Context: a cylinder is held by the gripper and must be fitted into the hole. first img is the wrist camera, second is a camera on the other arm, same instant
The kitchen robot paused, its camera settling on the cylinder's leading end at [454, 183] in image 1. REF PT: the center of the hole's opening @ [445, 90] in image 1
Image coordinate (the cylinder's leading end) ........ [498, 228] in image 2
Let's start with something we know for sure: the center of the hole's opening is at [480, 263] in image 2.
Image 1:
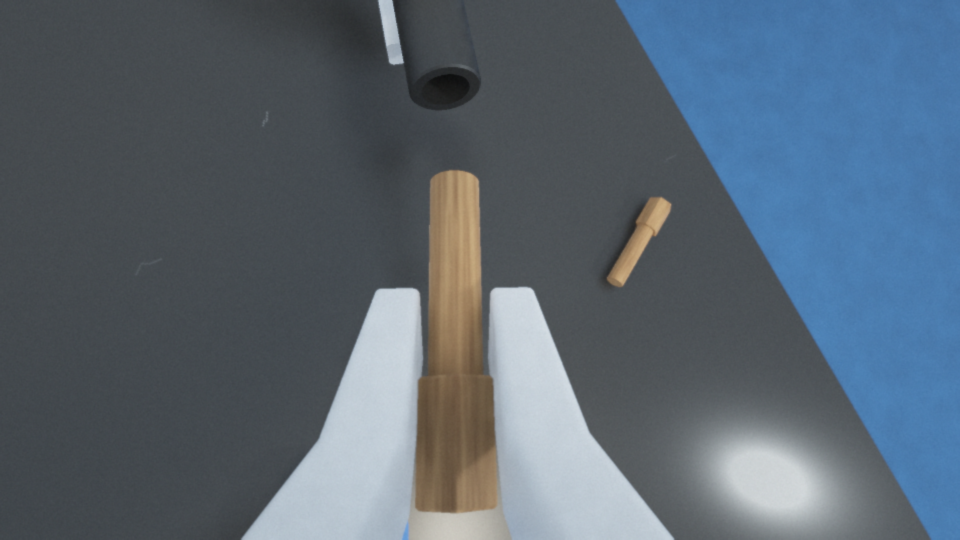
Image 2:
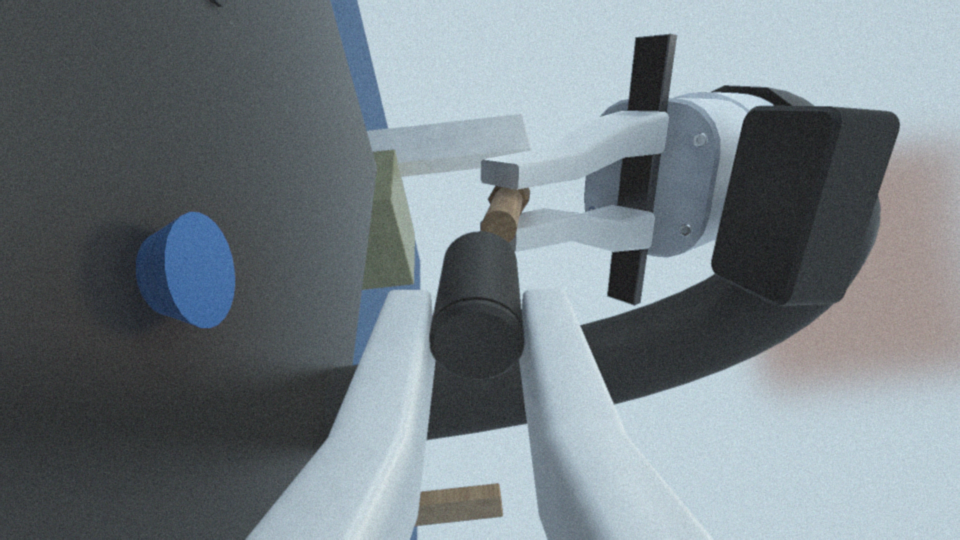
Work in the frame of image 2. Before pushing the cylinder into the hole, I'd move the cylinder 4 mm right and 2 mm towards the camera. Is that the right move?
Not yet. That move goes the wrong way. Swing the cylinder's rear end 6 deg left and 10 deg towards the camera, pivoting on its tip. Shift the cylinder 4 mm left and 2 mm towards the camera. Then push it straight in.
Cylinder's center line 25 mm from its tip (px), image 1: [455, 314]
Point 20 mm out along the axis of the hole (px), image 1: [463, 179]
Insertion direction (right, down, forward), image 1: [-0.19, -0.96, 0.23]
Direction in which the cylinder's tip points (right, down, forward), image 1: [-0.02, -0.94, 0.33]
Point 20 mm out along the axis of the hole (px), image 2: [482, 223]
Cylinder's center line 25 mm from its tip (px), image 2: [505, 207]
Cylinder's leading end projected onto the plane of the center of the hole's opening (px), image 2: [499, 273]
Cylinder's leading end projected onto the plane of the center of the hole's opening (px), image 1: [434, 79]
